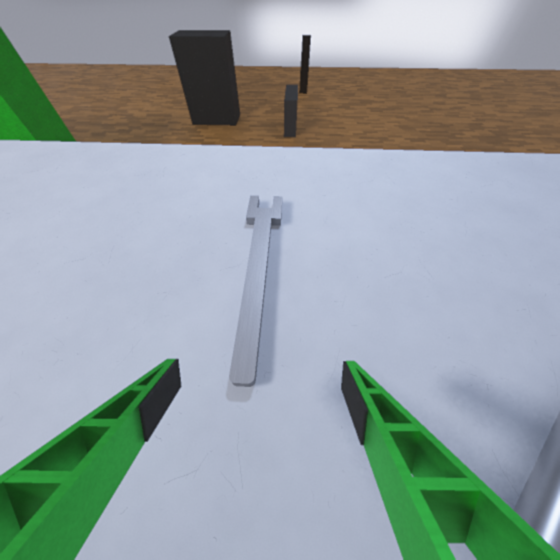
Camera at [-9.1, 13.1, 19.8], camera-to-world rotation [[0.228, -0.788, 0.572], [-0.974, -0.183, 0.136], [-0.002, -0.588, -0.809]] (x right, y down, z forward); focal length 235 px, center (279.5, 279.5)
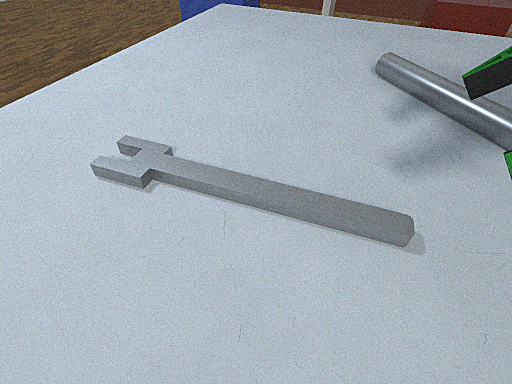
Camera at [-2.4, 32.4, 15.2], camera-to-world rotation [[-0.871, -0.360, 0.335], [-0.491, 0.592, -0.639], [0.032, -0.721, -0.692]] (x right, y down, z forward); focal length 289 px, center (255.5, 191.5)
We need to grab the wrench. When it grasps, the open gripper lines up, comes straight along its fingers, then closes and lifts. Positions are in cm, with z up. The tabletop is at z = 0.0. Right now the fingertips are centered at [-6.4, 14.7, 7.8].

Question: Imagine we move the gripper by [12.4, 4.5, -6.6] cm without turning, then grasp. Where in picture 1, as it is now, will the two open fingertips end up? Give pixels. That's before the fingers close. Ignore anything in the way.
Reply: [218, 259] and [293, 259]

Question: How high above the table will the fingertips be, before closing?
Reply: 1.2 cm

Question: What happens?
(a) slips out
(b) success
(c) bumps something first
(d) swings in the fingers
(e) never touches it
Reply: b

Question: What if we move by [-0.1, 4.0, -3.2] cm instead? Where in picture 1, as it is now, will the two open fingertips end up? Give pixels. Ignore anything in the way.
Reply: [139, 372] and [266, 374]

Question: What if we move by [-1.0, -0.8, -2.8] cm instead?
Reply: [202, 406] and [343, 408]
